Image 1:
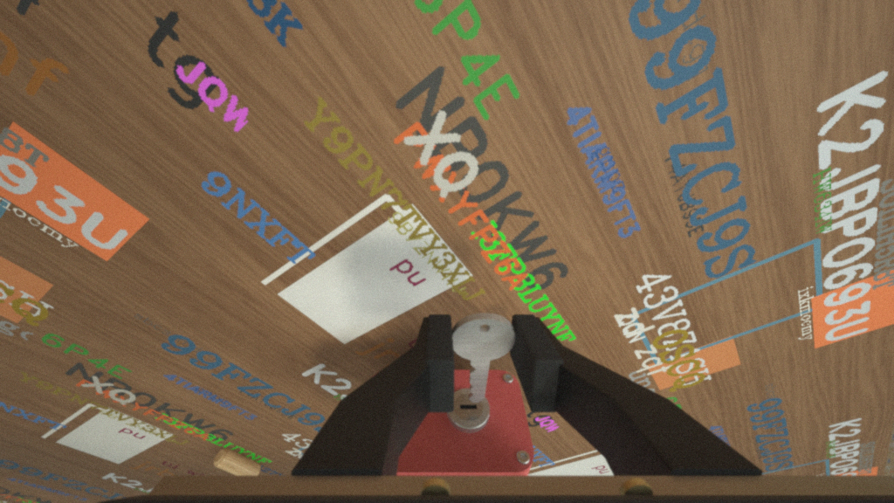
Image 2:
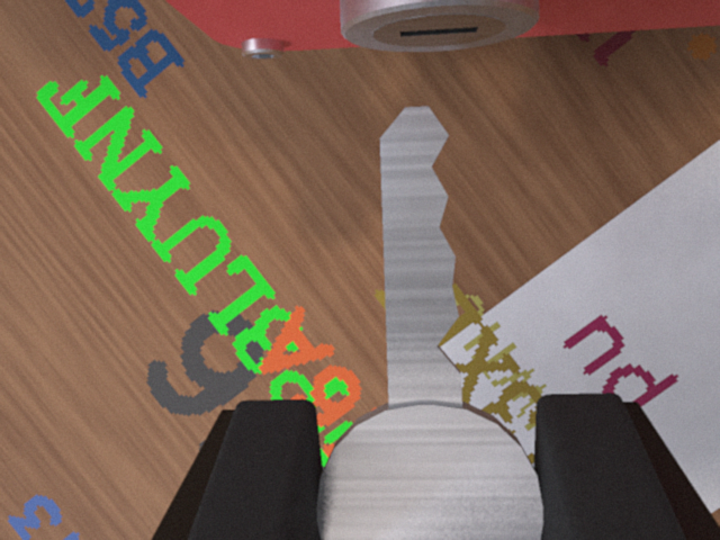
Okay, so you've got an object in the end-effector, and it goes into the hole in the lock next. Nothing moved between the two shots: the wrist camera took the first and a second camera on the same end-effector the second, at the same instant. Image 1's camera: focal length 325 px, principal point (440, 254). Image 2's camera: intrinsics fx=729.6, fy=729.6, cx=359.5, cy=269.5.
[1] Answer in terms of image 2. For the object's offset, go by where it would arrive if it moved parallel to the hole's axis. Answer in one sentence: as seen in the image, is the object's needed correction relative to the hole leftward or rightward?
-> Its needed correction is rightward.

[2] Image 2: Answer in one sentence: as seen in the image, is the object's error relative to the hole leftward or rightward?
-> Its error is leftward.

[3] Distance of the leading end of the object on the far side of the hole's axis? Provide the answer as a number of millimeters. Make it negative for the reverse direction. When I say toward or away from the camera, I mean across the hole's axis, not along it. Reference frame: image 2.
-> -1.4

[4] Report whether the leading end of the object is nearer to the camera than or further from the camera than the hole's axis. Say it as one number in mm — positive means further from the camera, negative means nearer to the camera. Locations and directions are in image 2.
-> -1.4

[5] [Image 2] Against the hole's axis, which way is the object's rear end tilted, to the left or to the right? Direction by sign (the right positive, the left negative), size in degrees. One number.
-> 0

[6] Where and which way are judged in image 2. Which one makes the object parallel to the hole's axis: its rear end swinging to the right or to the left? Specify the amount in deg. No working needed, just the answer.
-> 0°
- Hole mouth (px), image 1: (468, 406)
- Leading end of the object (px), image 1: (475, 400)
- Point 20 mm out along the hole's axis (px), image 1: (470, 382)
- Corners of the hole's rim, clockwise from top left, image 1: (460, 404), (476, 404), (477, 409), (460, 409)
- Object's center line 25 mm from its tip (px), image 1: (479, 366)
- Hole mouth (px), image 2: (438, 31)
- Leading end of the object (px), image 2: (416, 108)
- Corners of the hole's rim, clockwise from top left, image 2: (399, 31), (478, 26), (476, 31), (400, 36)
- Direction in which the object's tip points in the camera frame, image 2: [-0.04, -1.00, -0.09]
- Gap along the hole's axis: 7.9 mm
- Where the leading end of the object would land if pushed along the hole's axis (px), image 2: (414, 29)
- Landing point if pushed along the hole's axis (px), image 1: (474, 409)

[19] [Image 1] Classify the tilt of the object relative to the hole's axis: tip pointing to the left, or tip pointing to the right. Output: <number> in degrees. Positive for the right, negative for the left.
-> 0

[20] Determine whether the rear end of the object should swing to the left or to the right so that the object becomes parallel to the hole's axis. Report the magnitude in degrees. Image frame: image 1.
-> 0°
